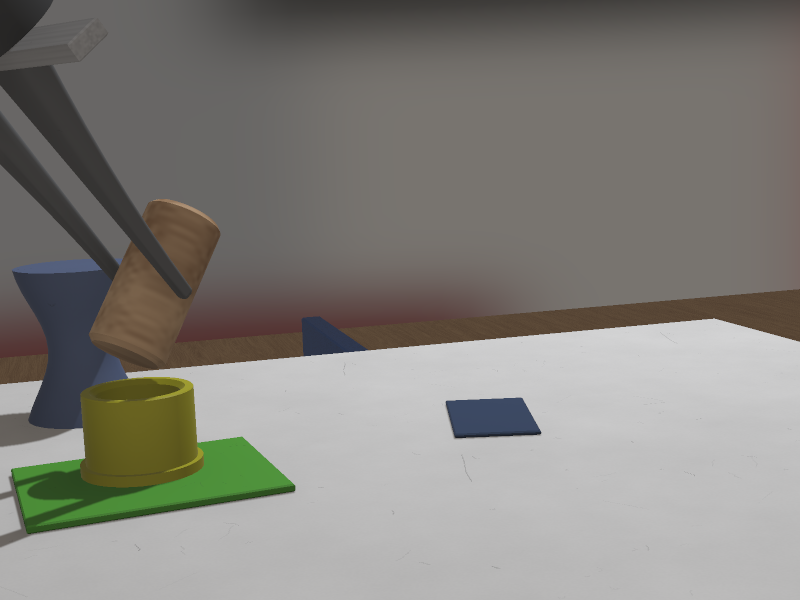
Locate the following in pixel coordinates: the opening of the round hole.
(137, 388)
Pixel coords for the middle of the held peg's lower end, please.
(125, 354)
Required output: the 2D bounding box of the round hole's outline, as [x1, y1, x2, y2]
[94, 379, 179, 398]
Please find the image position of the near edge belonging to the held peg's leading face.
(130, 350)
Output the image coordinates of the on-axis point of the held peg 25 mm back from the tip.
(152, 292)
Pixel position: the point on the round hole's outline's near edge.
(138, 397)
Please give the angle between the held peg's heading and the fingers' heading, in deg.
72°
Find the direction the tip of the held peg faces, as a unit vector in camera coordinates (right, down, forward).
[-0.33, 0.90, -0.29]
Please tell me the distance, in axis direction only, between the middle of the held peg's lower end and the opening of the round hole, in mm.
12.1 mm
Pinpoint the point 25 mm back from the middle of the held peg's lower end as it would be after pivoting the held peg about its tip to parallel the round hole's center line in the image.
(119, 286)
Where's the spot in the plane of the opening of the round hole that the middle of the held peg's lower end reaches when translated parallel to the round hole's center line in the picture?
(127, 387)
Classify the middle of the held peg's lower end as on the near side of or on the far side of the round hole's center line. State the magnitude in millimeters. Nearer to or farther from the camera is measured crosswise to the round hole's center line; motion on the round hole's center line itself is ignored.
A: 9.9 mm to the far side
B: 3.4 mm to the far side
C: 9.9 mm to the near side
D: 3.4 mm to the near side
B
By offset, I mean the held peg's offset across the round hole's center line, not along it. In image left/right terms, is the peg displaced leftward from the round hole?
Yes
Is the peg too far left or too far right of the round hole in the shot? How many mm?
Left, 3.4 mm
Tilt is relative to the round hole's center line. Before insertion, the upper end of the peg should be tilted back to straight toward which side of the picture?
Left
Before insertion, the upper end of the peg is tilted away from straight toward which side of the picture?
Right
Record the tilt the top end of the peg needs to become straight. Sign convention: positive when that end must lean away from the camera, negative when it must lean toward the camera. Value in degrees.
-21°
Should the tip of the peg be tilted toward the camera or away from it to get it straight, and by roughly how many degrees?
Away from the camera, 21°
